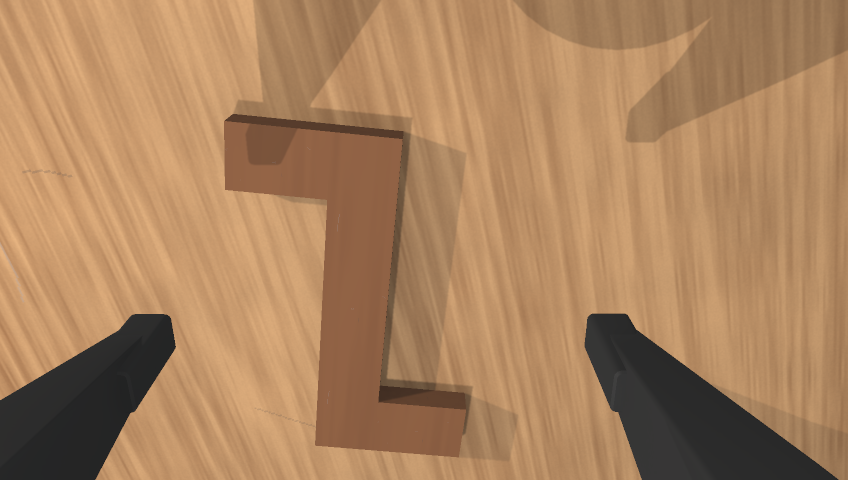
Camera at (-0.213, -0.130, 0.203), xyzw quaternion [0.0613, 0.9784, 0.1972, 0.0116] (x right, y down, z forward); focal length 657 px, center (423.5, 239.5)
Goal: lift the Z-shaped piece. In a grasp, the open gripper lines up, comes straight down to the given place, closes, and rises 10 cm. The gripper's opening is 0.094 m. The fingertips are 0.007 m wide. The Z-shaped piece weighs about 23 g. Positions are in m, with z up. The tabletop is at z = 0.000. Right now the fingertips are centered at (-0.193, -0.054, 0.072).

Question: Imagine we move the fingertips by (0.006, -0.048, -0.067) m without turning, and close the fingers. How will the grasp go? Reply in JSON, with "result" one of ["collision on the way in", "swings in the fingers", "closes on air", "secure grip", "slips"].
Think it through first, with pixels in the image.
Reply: Open fingertips: (191, 77) and (509, 76)
Their height above the table: 0.005 m
Way in: clear.
Between the pads: nothing. They close 0.009 m to the side of it.
Answer: {"result": "closes on air"}

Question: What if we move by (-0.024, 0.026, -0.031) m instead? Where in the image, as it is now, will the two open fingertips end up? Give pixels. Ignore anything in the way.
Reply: (319, 345) and (648, 344)

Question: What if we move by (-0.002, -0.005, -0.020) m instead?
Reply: (205, 274) and (576, 273)

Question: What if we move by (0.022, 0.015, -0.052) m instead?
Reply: (177, 295) and (478, 294)
